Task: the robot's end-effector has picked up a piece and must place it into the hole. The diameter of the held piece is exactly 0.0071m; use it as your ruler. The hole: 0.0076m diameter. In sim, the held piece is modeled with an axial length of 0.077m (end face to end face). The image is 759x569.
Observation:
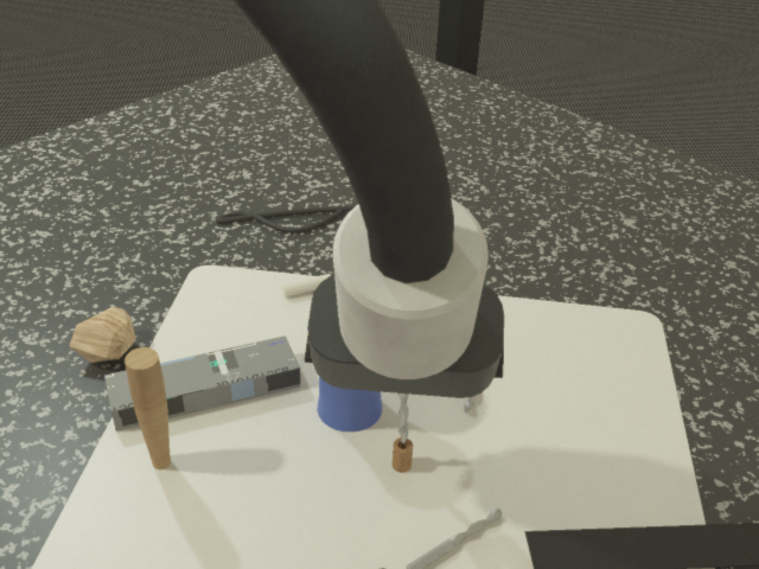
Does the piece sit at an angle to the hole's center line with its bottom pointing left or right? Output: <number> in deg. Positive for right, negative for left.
3.1
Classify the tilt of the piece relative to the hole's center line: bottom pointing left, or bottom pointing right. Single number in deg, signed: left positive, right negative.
-3.1
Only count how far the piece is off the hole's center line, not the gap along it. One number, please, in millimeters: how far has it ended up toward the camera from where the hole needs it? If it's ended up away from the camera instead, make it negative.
-1.7 mm
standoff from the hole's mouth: 3.1 mm
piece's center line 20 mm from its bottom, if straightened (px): (405, 419)
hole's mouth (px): (403, 444)
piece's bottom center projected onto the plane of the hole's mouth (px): (403, 442)
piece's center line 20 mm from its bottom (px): (403, 419)
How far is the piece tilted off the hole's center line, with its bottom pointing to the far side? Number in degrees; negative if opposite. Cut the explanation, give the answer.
0.0
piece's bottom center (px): (403, 439)
